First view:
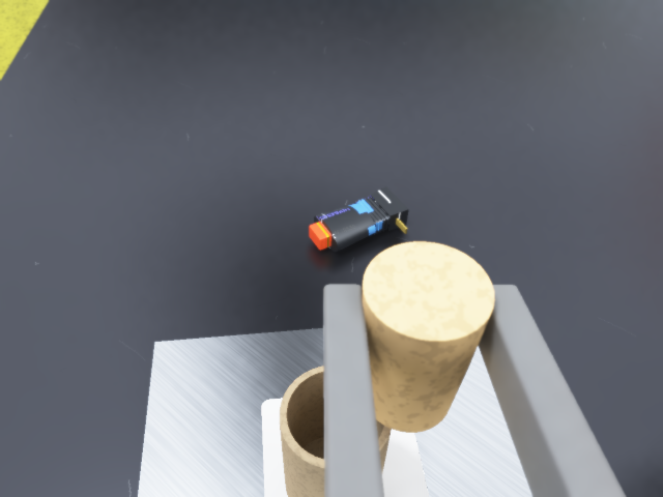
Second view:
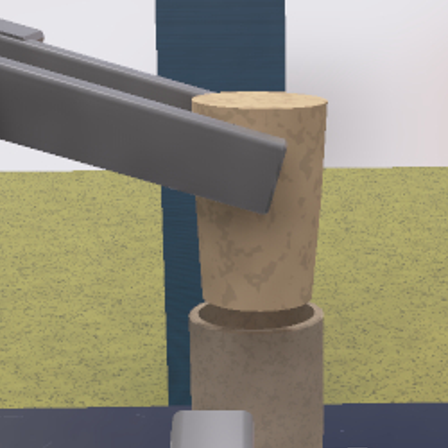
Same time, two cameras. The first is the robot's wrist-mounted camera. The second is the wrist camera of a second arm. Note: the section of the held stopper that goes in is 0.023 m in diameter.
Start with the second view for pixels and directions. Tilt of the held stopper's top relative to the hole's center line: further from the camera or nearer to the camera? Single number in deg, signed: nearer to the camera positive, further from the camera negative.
0

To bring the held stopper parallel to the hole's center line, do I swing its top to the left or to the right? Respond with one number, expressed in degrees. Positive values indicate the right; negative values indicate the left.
-1

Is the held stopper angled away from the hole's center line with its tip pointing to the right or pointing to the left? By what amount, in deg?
1° left

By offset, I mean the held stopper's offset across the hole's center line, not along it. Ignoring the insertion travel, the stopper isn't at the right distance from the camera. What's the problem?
It's too close to the camera.

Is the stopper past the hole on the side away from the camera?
No
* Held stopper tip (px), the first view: (406, 391)
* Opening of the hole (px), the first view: (335, 412)
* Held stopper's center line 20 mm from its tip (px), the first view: (417, 340)
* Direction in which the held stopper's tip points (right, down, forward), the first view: [-0.02, 0.71, 0.71]
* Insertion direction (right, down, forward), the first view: [-0.02, 0.69, 0.72]
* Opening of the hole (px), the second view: (256, 312)
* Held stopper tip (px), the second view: (257, 295)
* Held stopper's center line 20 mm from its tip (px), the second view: (258, 190)
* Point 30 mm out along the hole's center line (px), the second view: (254, 164)
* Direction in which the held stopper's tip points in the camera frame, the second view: [-0.01, 0.95, 0.30]
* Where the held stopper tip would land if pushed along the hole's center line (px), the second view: (257, 336)
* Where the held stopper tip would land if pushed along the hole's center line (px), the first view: (402, 408)

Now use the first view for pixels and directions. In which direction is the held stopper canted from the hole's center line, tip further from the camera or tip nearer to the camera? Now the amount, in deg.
1° nearer

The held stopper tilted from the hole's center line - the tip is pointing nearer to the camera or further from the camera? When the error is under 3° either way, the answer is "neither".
neither
